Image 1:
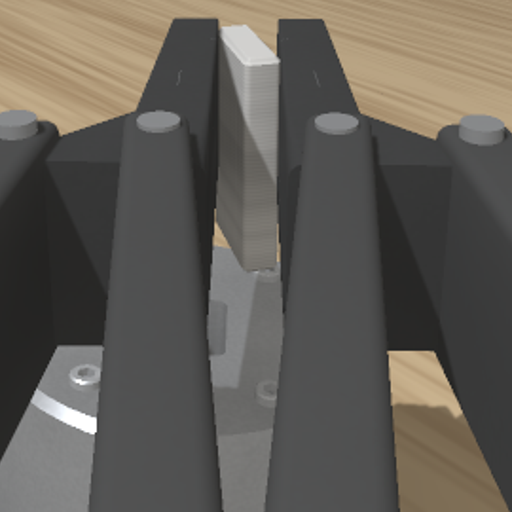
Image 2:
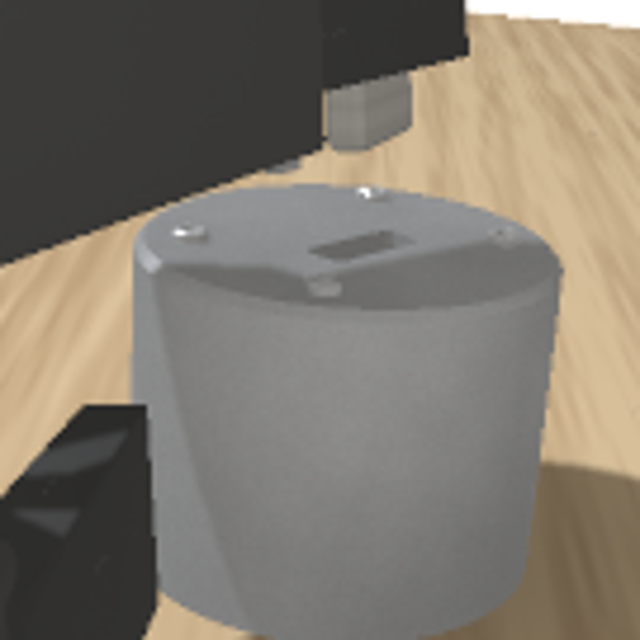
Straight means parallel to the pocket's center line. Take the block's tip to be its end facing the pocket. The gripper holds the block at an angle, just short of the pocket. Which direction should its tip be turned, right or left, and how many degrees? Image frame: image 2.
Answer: Left, 6.1 degrees
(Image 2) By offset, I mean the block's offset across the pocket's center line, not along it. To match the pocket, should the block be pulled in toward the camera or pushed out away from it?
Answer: Pushed out
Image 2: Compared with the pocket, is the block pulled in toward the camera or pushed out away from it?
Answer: Pulled in
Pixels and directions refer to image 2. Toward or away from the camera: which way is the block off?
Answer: Toward the camera
